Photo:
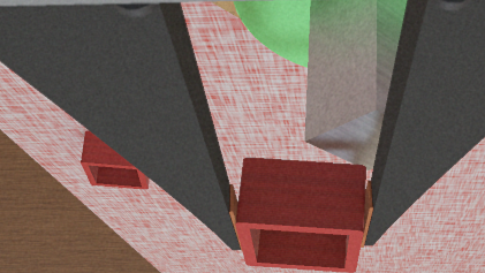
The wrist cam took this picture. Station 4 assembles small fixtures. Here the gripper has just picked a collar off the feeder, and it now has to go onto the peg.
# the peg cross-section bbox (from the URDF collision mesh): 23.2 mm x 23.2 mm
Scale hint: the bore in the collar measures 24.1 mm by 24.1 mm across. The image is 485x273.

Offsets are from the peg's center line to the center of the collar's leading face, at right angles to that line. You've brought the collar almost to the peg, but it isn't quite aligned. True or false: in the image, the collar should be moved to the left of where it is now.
False
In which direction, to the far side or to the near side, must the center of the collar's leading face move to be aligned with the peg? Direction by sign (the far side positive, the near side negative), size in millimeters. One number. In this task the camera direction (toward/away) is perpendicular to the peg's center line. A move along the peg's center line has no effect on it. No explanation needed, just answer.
-17
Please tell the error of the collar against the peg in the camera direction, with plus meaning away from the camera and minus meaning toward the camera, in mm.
+17 mm
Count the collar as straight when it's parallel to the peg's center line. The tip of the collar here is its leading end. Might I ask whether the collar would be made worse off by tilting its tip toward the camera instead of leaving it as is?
No
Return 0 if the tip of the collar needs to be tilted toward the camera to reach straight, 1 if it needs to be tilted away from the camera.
0
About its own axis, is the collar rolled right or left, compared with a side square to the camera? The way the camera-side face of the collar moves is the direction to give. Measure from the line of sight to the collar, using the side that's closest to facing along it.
Left
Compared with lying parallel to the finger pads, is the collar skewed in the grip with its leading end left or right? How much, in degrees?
6° right
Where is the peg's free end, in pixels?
[371, 143]
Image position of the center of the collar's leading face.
[305, 187]
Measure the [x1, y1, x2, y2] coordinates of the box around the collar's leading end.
[242, 156, 367, 215]
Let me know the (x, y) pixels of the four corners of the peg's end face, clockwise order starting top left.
[304, 141], [376, 109], [438, 144], [367, 170]
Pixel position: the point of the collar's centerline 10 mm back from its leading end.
[302, 222]
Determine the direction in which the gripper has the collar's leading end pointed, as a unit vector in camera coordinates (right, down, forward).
[0.06, -0.94, 0.35]
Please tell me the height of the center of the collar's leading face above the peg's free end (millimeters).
5
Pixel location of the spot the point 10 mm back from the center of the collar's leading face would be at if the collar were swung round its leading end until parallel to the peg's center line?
[303, 223]
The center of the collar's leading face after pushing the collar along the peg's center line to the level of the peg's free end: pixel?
[306, 169]
